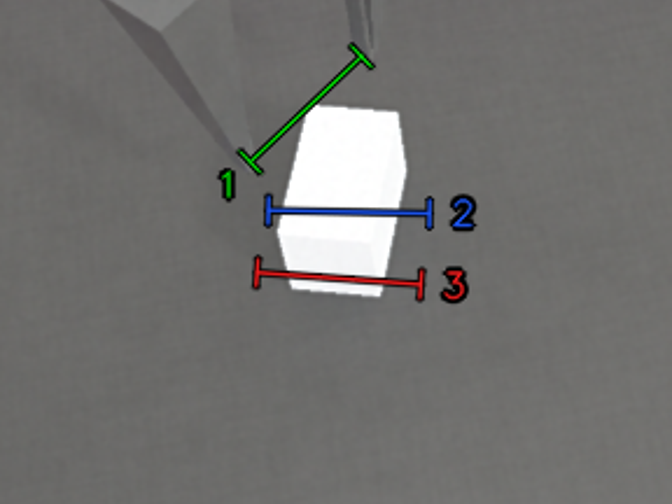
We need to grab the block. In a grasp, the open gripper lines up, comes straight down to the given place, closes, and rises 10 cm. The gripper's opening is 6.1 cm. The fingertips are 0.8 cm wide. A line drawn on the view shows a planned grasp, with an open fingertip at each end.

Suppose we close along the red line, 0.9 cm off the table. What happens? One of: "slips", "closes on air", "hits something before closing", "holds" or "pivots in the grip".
holds
